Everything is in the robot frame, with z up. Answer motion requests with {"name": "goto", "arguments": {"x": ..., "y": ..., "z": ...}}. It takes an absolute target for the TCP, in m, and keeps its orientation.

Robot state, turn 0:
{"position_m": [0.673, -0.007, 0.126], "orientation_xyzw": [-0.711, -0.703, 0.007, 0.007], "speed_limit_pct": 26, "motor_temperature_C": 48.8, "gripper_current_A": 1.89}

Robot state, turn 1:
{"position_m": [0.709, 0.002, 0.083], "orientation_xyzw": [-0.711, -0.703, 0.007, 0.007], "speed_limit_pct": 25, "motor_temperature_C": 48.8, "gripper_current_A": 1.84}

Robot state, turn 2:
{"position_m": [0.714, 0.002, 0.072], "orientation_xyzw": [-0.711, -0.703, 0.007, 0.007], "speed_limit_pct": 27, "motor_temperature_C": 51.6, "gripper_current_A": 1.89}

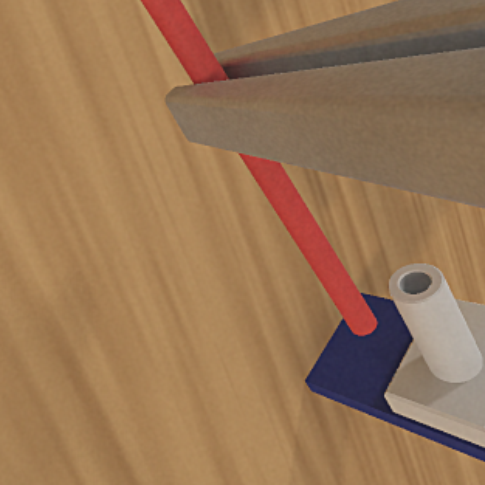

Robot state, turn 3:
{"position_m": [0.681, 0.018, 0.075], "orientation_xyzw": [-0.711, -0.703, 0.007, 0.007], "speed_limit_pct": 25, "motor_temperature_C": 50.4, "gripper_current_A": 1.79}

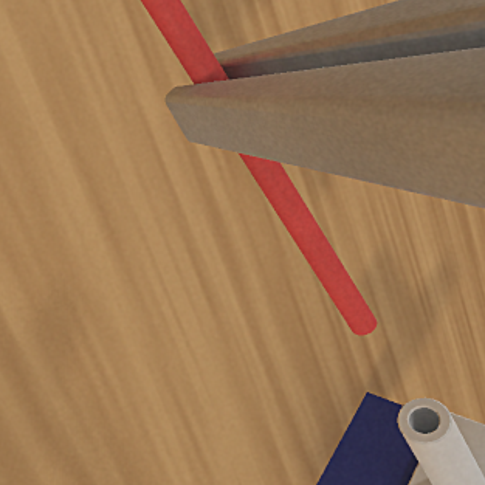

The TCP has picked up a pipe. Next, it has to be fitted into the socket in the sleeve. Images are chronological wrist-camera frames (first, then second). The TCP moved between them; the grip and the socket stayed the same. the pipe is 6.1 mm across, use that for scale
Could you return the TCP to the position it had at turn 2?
{"name": "goto", "arguments": {"x": 0.714, "y": 0.002, "z": 0.072}}
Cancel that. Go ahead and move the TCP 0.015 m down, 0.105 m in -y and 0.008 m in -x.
{"name": "goto", "arguments": {"x": 0.673, "y": -0.087, "z": 0.060}}
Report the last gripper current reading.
1.79 A
